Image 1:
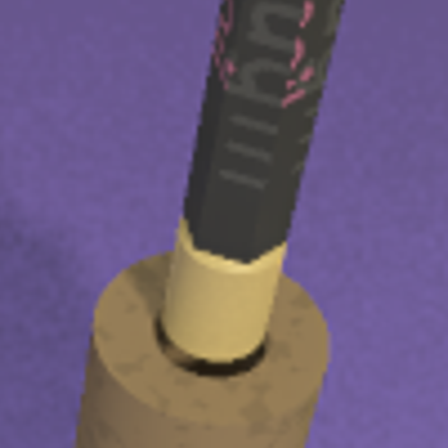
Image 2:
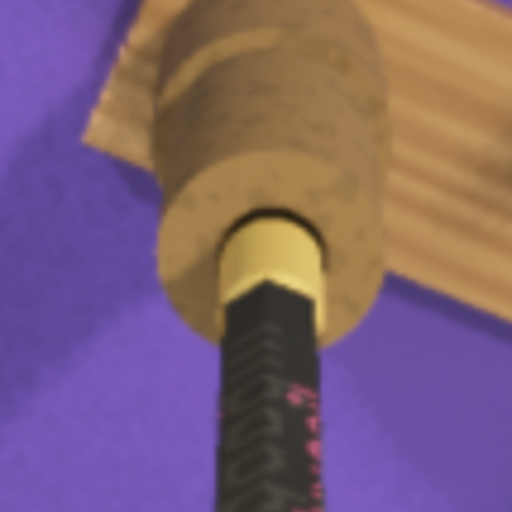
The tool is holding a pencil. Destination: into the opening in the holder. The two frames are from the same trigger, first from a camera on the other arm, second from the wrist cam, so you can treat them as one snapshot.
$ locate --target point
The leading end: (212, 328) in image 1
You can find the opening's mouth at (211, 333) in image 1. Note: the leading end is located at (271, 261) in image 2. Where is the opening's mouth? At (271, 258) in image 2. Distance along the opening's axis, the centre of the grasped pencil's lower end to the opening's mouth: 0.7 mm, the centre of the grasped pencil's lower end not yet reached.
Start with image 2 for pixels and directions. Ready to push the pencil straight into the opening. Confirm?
Yes. It's lined up and straight, so push it straight in.
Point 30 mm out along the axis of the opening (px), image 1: (261, 98)
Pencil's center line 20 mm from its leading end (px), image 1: (244, 177)
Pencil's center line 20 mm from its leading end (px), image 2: (271, 355)
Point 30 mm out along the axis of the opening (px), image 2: (270, 404)
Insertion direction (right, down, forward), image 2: [0.00, -0.57, 0.82]
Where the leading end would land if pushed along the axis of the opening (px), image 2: (271, 258)
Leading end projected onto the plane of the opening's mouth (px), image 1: (211, 333)
